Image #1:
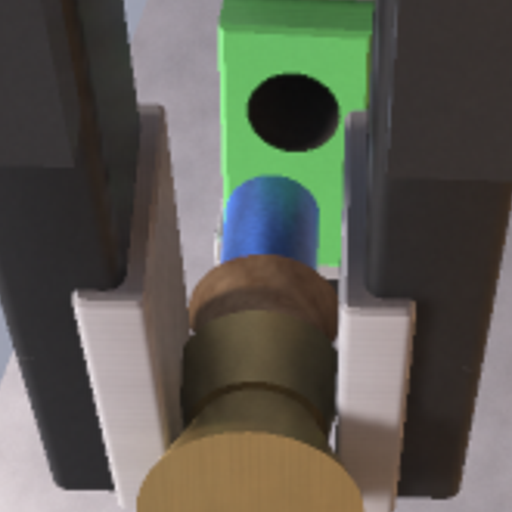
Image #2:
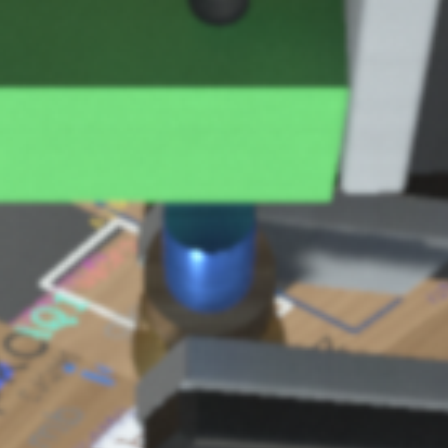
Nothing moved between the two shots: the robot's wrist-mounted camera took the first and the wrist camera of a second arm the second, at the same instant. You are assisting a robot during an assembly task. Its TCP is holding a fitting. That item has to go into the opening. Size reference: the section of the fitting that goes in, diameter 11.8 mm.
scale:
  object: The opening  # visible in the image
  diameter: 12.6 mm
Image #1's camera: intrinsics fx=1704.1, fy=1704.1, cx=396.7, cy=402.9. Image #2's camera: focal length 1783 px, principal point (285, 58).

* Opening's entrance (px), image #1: (293, 113)
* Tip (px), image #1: (272, 212)
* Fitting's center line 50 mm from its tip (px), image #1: (252, 497)
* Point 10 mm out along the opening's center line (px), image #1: (287, 156)
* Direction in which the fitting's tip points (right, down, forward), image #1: [-0.01, -0.67, 0.74]
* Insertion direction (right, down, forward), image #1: [0.03, -0.68, 0.73]
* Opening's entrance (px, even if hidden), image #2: (214, 122)
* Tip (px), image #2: (209, 211)
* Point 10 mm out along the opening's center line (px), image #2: (212, 161)
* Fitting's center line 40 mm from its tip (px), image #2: (209, 318)
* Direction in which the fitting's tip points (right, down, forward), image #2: [0.04, -0.45, -0.89]
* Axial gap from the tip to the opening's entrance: 21.9 mm
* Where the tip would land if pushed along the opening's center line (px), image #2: (212, 130)
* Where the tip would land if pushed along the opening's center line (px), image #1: (286, 114)
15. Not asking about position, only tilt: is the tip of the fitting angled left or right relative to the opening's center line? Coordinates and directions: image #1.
Left
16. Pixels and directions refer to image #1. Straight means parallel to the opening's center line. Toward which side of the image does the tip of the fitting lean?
Left
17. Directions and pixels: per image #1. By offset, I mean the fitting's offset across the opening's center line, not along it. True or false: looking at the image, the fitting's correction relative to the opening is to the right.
True
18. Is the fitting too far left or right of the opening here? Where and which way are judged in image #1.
left
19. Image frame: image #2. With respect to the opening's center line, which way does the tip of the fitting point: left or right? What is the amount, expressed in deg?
Left, 1°
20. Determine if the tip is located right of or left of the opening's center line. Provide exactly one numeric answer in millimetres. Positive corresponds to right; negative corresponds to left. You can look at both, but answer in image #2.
-0.1
